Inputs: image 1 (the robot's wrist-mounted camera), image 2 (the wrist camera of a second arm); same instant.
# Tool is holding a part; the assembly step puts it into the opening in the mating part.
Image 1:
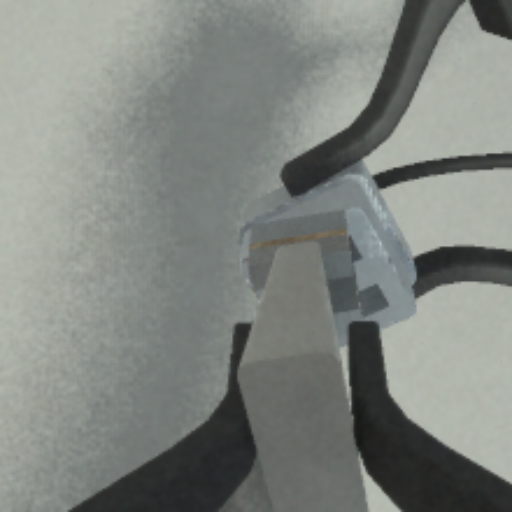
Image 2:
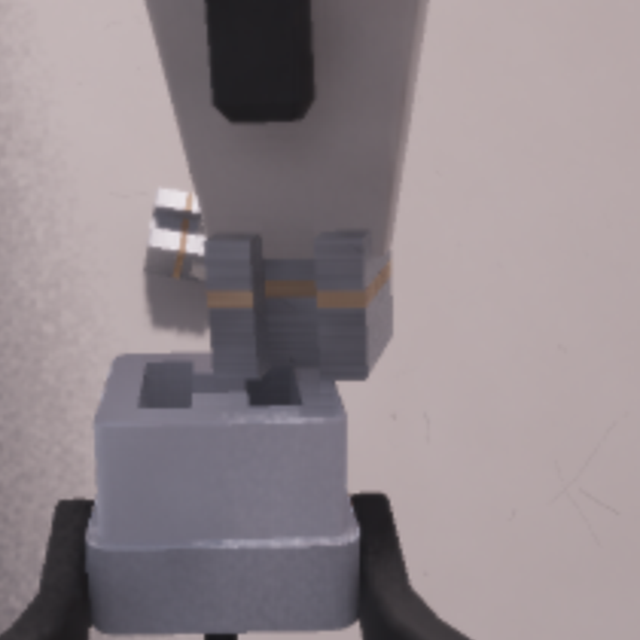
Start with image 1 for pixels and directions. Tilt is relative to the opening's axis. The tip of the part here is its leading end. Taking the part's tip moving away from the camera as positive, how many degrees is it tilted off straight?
-3°
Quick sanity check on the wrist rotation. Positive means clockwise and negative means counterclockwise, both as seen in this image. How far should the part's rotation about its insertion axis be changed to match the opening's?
-18°
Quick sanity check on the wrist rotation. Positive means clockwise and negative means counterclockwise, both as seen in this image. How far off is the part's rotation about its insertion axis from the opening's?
18°
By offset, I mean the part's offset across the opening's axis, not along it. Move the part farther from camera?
Yes
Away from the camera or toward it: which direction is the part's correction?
Away from the camera.
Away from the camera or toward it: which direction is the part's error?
Toward the camera.
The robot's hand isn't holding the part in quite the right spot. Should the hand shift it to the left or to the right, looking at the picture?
It should shift it to the right.
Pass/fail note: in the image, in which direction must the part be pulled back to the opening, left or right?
Right
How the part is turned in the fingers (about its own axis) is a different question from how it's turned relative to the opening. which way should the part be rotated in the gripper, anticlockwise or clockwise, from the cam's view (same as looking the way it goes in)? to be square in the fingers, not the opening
clockwise
